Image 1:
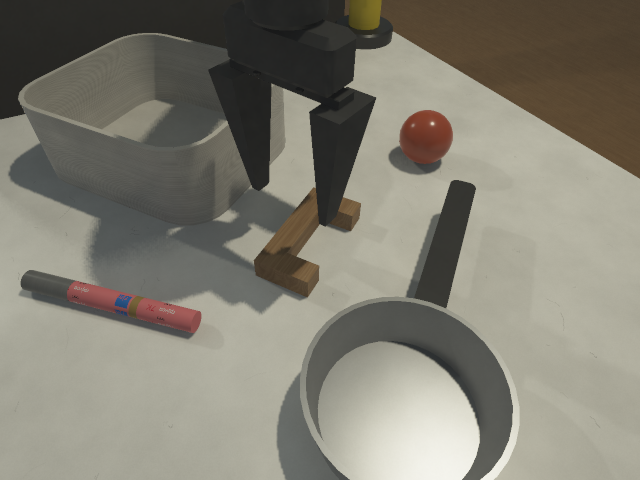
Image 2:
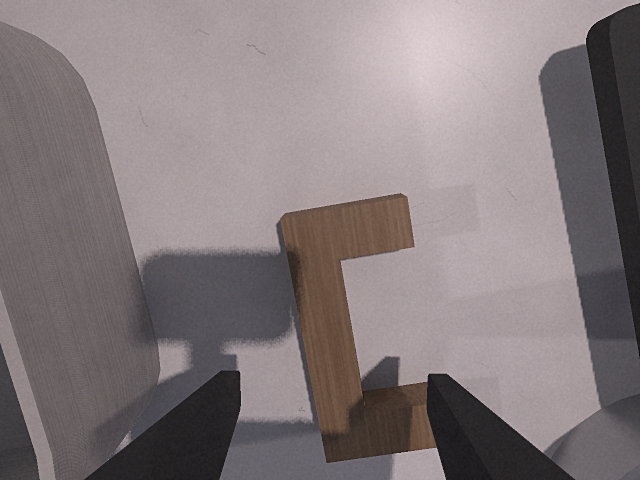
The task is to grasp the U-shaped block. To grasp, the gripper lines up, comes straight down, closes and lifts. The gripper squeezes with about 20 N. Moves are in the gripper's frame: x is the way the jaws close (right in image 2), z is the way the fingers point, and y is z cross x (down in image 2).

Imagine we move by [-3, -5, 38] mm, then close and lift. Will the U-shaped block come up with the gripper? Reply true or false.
true

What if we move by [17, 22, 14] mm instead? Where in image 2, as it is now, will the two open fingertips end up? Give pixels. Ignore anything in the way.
[295, 425] and [464, 429]

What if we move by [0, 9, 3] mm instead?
[243, 408] and [424, 411]

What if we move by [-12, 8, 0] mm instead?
[204, 409] and [388, 412]

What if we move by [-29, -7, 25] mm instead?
[178, 340] and [339, 342]

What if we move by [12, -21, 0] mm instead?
[274, 330] and [465, 332]

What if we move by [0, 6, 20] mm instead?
[250, 378] and [415, 380]

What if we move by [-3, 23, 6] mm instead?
[237, 442] and [413, 446]

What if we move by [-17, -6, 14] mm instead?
[201, 355] and [373, 357]
